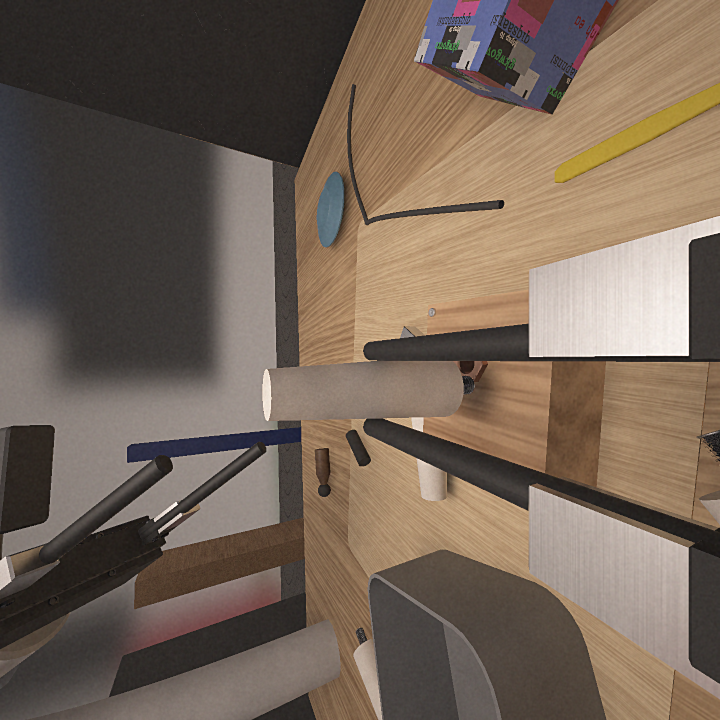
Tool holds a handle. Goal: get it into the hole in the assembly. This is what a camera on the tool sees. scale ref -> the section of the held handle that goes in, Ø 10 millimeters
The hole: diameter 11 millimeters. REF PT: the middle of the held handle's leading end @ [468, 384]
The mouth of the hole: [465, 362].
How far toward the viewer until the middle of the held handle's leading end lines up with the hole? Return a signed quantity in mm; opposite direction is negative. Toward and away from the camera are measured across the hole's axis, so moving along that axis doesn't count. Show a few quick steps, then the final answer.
Tip at [468, 384], hole at [465, 362]
Gap along the axis ≈ 3.2 mm
Pushed straight in, it lands at [472, 384]
Its miss has a component of 5.8 px toward the viewer
Scale that way ≈ 1.4 px/mm
Offset = 5.8 / 1.4 = 4.1 mm
Final answer: -4.1
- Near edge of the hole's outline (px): [473, 362]
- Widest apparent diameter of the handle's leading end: 18 px
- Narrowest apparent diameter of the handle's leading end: 14 px
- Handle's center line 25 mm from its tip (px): [430, 386]
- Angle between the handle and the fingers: 90°
